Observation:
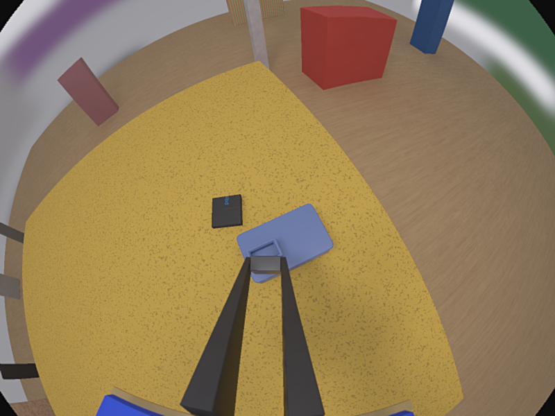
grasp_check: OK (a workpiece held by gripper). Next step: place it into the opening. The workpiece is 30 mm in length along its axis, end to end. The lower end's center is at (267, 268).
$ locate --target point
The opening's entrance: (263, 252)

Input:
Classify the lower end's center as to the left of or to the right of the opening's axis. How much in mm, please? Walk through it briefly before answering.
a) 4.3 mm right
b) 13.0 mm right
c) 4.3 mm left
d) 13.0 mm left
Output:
Lower end at (267, 268), opening at (263, 252)
Gap along the axis ≈ 3.3 mm
Pushed straight in, it lands at (268, 268)
Its miss has a component of 4.7 px to the right
Scale that way ≈ 1.09 px/mm
Offset = 4.7 / 1.09 = 4.3 mm
Answer: a
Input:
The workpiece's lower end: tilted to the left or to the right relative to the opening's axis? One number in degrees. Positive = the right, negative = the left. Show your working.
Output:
Lower end at (267, 268)
30 mm back along its center line: (265, 263)
If it were straight, that would be at (262, 264)
The difference has a component of 2.6 px to the right
At about 1.33 px/mm, that's 2.6 / 1.33 = 2.0 mm
Its tail end leans asin(2.0 / 30) = 4° that way, so its lower end points to the left
Answer: -4
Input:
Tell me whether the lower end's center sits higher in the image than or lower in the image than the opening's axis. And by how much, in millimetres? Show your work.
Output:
Lower end at (267, 268), opening at (263, 252)
Gap along the axis ≈ 3.3 mm
Pushed straight in, it lands at (268, 268)
Its miss has a component of 15.5 px toward the bottom of the picture
Scale that way ≈ 1.08 px/mm
Offset = 15.5 / 1.08 = 14.4 mm
Answer: 14.4 mm lower
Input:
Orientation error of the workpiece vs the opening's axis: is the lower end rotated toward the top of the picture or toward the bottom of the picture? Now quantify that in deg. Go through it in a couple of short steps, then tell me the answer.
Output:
Lower end at (267, 268)
30 mm back along its center line: (265, 263)
If it were straight, that would be at (262, 264)
The difference has a component of 0.9 px toward the top of the picture
At about 1.32 px/mm, that's 0.9 / 1.32 = 0.7 mm
Its tail end leans asin(0.7 / 30) = 1° that way, so its lower end points toward the bottom of the picture
Answer: 1° down
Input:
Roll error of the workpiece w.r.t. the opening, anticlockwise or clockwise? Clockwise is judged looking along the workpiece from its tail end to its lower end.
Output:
Clockwise
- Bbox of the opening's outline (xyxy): [249, 241, 278, 264]
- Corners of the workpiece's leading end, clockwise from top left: (255, 261), (280, 261), (280, 274), (255, 274)
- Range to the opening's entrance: 18.9 cm
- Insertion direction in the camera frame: [0.09, 0.36, 0.93]
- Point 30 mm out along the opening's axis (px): (258, 246)
